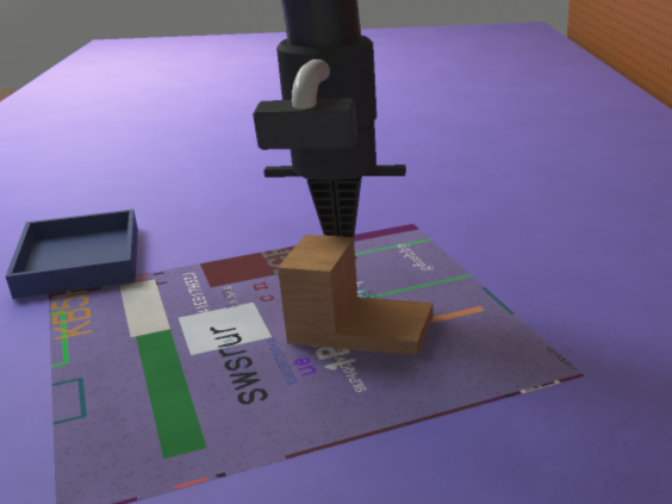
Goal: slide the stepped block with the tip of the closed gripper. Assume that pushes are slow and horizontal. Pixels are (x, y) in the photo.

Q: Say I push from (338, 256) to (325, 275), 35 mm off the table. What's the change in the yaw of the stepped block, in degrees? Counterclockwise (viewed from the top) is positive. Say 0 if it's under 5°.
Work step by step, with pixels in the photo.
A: In the photo, it goes mostly down.
The center of mass is at (335, 297). Projected to the push's height, it's at (334, 286).
The push's line passes left of the center of mass.
Pushing down, left of the center of mass, turns it counterclockwise.
Answer: 12
